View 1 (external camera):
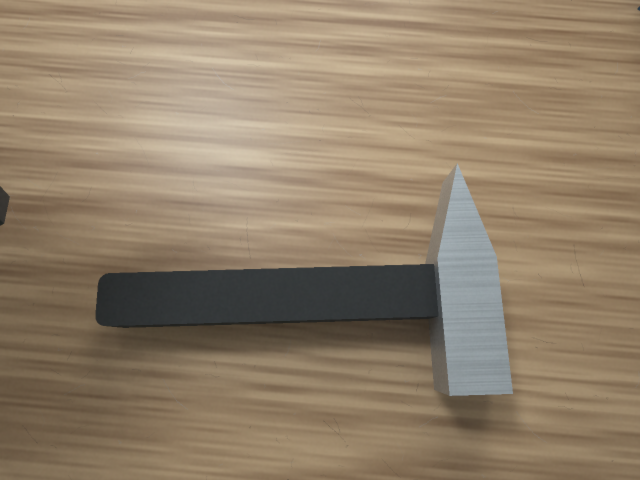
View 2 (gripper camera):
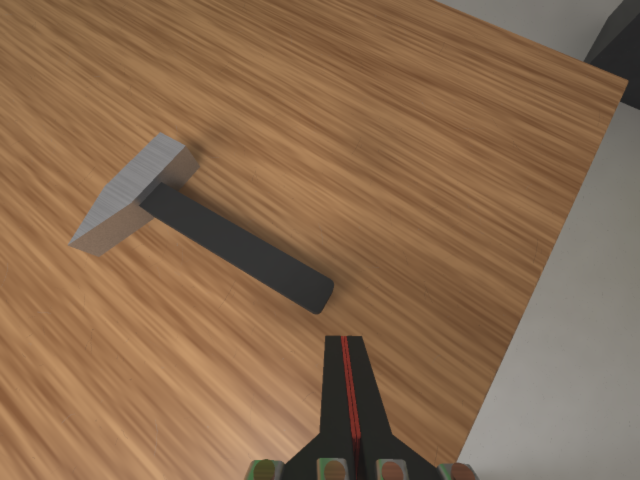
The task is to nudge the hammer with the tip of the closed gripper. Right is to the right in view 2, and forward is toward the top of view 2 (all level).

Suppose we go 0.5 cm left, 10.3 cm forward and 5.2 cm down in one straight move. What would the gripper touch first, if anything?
Nothing
